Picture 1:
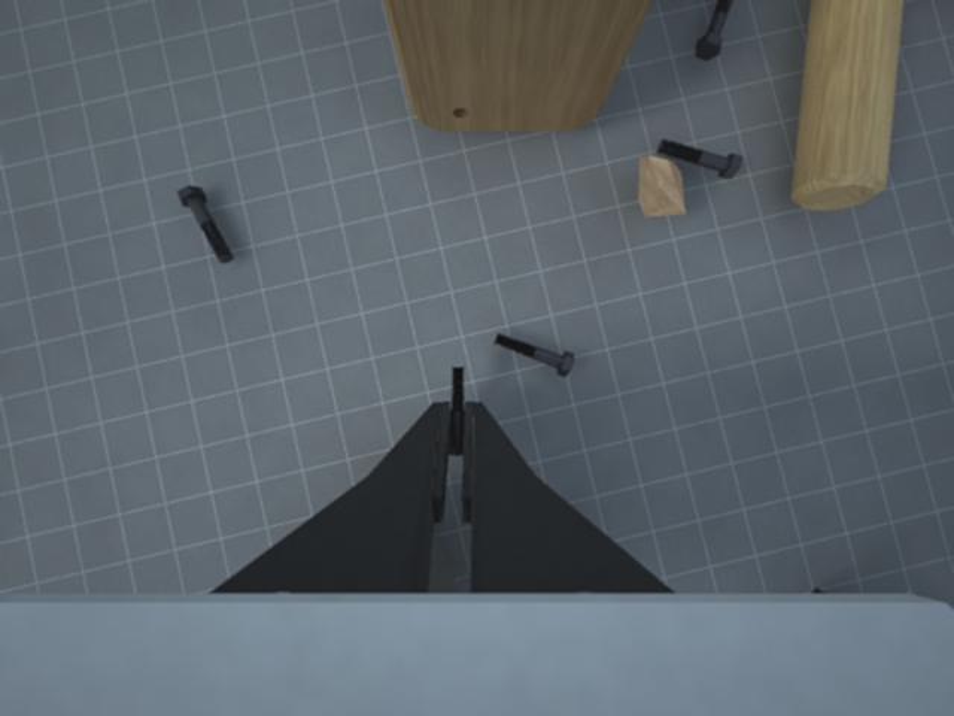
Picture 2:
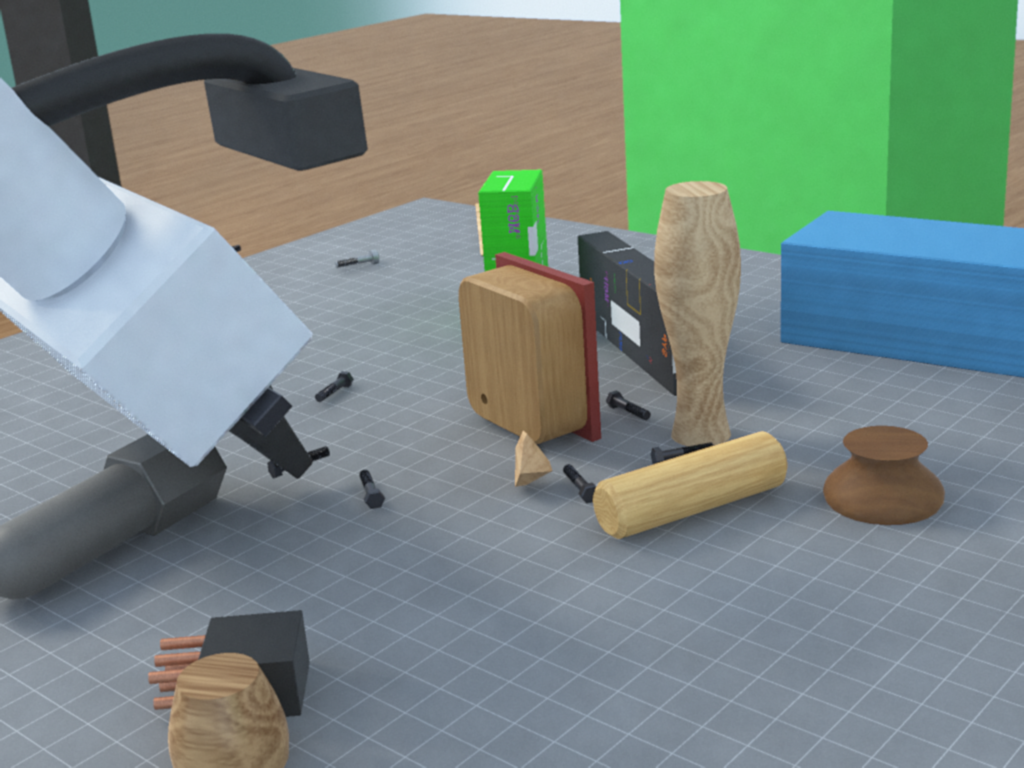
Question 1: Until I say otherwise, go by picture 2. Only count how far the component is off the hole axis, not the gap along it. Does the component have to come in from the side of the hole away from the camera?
Yes
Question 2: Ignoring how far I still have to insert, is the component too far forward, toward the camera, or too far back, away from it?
It's too far back.
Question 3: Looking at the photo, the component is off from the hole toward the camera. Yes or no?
No
